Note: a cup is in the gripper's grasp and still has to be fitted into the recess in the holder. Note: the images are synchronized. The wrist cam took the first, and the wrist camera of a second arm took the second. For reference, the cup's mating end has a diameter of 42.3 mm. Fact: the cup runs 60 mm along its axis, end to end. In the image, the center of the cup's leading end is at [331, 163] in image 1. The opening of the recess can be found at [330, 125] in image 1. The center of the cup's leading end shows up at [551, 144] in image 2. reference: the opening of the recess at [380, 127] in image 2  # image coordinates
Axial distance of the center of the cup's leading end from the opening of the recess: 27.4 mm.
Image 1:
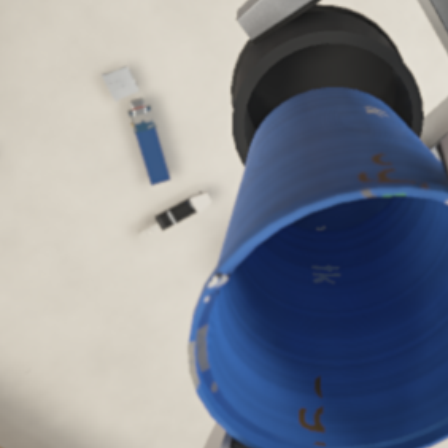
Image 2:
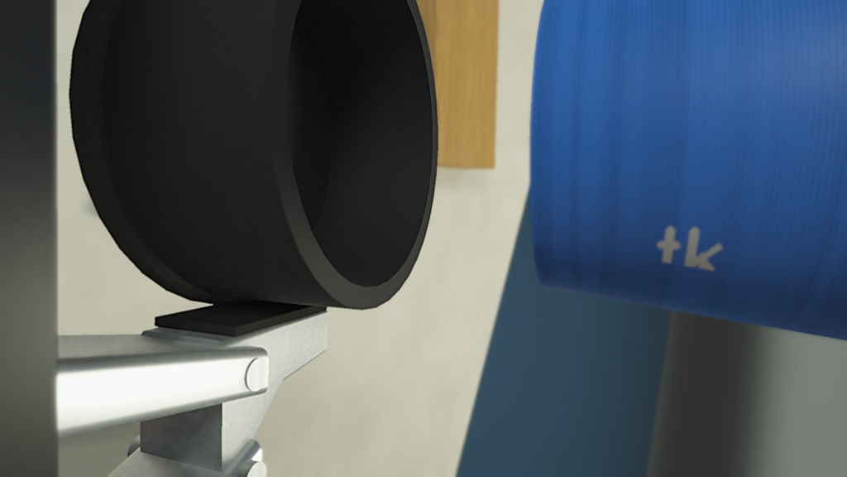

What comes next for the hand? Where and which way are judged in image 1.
It's lined up and straight, so slide it straight in.
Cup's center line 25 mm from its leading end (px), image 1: [344, 218]
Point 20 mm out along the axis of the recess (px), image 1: [339, 155]
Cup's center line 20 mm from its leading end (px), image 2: [701, 142]
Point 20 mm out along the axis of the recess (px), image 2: [501, 123]
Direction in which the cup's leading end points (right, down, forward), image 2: [-0.94, -0.04, 0.34]
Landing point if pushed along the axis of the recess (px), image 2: [384, 148]
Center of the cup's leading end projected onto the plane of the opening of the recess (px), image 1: [320, 120]
